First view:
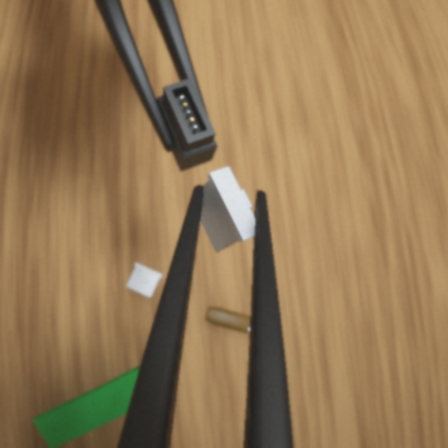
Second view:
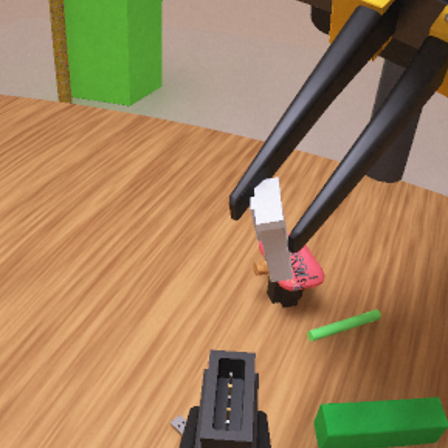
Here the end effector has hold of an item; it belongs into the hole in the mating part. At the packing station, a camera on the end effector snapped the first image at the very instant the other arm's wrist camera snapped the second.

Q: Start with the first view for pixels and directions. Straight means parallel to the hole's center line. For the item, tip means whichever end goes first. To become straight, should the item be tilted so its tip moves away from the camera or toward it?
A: It should be tilted so its tip moves away from the camera.

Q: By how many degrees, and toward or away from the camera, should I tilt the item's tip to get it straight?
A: 9 degrees, away from the camera.

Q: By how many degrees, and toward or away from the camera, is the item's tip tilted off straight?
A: 9 degrees, toward the camera.

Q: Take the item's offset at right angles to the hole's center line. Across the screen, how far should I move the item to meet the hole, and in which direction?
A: 17.3 mm to the left

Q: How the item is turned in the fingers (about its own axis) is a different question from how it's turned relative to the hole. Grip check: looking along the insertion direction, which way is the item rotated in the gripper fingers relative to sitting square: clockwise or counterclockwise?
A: Counterclockwise

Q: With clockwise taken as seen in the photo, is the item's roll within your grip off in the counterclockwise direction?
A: Yes

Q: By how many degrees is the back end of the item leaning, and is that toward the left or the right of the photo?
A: 12°, toward the right.

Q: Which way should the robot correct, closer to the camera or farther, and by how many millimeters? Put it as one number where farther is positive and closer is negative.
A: +35.9 mm

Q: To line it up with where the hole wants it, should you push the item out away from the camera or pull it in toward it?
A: Push out

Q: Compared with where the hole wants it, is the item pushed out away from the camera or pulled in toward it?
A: Pulled in

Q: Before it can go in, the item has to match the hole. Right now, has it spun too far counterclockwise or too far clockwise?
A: counterclockwise
